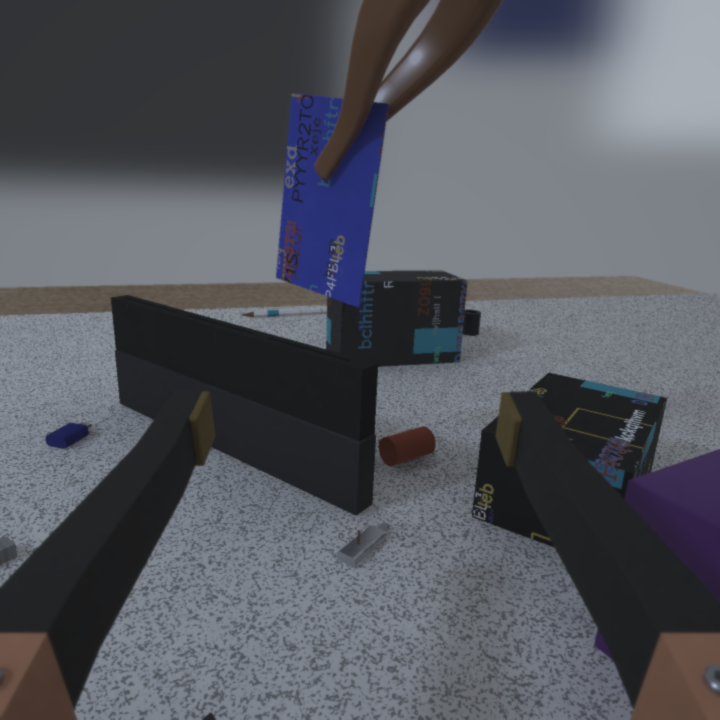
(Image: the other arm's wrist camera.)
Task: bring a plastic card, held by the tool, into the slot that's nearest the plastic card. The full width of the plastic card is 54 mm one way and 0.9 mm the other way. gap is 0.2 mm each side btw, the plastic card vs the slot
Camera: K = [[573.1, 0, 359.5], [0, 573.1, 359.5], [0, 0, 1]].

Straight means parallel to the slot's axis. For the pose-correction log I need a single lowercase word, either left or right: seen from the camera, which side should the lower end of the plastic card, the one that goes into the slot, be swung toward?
right

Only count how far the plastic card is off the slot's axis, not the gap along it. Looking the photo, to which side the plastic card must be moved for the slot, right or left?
Left

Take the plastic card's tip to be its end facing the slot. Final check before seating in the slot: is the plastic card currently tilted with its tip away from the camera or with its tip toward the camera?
It is tilted with its tip 4° away from the camera.
